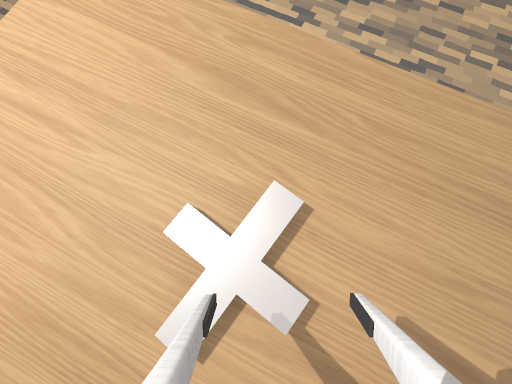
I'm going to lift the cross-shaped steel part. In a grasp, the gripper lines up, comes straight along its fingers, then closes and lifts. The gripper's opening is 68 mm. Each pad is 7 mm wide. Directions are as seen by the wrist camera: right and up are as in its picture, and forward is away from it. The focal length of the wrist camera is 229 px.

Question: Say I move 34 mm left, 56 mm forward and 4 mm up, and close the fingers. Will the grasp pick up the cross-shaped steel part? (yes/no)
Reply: yes

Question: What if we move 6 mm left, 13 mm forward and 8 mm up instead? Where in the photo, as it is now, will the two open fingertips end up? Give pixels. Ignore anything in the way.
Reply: [210, 274] and [329, 273]

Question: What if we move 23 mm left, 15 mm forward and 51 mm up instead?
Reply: [180, 200] and [298, 198]

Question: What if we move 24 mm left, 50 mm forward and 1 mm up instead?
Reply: [195, 265] and [288, 265]

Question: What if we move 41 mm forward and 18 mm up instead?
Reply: [226, 246] and [324, 245]

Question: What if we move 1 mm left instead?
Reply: [214, 299] and [347, 298]

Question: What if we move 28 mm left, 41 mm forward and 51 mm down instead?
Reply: [187, 344] and [284, 344]
